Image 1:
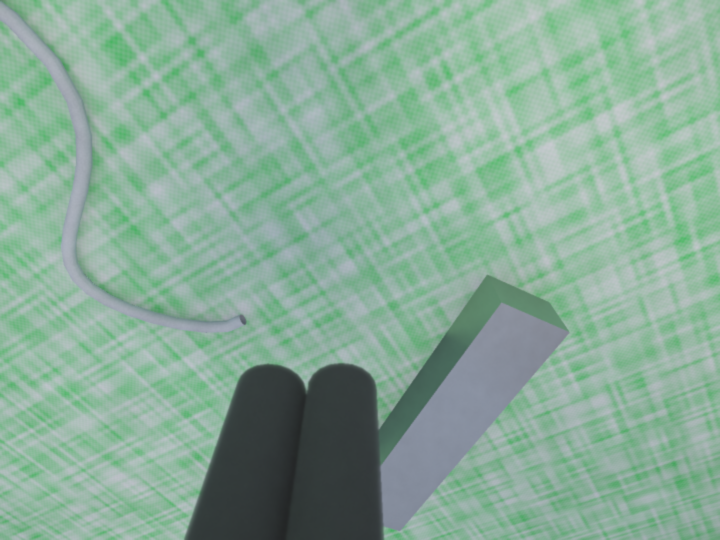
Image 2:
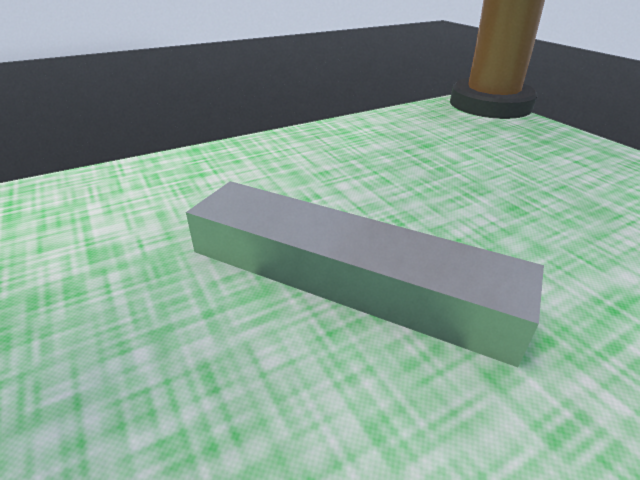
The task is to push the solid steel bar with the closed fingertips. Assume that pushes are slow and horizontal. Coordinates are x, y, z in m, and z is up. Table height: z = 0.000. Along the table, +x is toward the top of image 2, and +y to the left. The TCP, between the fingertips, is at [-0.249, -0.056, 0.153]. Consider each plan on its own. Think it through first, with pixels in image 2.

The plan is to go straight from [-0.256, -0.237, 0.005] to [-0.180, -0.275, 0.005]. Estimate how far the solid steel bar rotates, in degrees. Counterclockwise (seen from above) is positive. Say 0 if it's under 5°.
Center of mass: [348, 257]
Path: [432, 366] to [468, 256]
Looking along the push, its line passes 0.057 m right of the center of mass.
Pushing on the right turns it counterclockwise.
Answer: 39

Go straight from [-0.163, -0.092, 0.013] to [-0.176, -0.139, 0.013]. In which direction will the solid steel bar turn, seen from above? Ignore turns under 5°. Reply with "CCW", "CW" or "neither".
Center of mass: [348, 257]
Path: [157, 226] to [233, 240]
The line of the push goes through the center of mass.
That leaves almost no lever to turn it.
Answer: neither

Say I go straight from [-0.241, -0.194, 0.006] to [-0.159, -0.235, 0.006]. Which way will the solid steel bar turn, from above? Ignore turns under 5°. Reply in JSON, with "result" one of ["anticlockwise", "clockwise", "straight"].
Center of mass: [348, 257]
Path: [332, 337] to [394, 234]
Looking along the push, its line passes 0.012 m right of the center of mass.
Pushing on the right turns it counterclockwise.
Answer: {"result": "anticlockwise"}
